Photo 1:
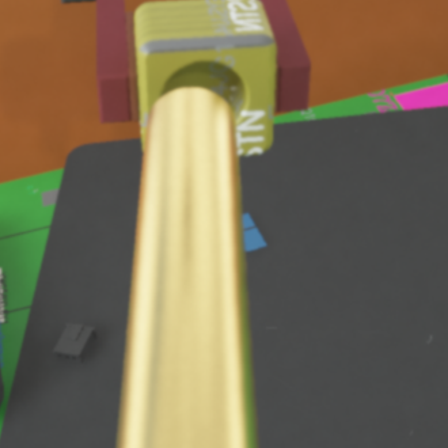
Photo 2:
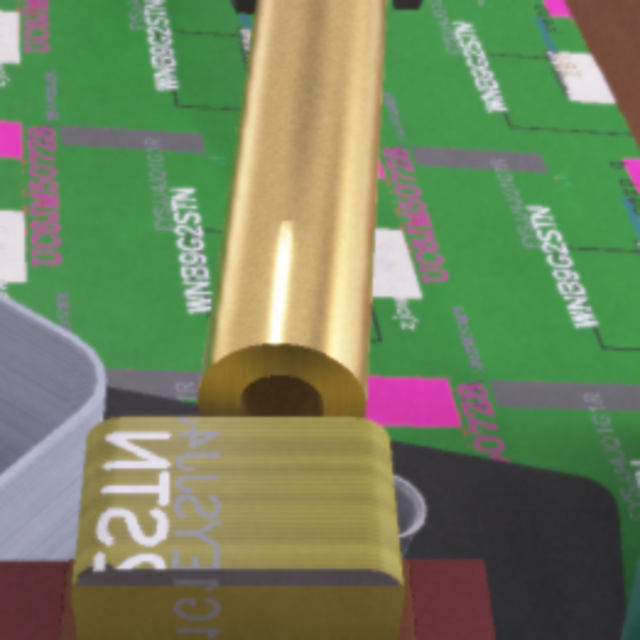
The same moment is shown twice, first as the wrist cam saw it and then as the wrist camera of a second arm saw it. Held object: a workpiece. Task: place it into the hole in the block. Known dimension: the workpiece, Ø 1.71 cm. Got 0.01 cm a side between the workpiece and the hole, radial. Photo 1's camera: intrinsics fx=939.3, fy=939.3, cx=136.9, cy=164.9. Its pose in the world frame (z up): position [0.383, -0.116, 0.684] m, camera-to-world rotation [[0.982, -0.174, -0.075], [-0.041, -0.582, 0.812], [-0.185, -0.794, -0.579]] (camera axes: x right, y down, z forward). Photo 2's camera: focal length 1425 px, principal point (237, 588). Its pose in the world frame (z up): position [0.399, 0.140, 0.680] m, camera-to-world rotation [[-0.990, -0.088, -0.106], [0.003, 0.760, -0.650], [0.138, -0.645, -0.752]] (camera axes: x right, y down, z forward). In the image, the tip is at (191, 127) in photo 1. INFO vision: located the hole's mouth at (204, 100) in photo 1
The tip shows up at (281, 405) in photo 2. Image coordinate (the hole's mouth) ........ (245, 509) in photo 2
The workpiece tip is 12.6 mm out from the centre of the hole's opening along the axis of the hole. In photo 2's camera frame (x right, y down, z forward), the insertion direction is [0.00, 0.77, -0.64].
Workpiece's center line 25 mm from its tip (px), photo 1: (190, 202)
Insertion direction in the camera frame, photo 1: [-0.04, -0.57, 0.82]
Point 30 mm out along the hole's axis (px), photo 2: (244, 307)
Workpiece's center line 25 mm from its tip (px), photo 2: (297, 243)
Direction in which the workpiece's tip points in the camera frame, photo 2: [-0.09, 0.80, -0.60]
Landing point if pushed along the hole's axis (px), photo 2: (284, 497)
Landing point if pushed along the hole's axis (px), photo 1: (185, 94)
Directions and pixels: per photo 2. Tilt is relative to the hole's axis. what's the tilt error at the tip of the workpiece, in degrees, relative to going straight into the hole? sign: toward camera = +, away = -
-2.5°
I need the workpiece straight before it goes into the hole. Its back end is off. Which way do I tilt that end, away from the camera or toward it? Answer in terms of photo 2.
Away from the camera.
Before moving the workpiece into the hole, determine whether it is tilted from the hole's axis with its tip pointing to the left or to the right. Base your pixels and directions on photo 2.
Left
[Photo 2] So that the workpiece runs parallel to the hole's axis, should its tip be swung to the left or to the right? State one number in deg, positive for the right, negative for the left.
5.2
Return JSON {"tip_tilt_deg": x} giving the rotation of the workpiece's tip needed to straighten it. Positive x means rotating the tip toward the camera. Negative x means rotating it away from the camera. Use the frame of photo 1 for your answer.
{"tip_tilt_deg": 3.3}
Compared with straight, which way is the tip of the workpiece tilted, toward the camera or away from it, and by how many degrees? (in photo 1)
Away from the camera, 3.3°
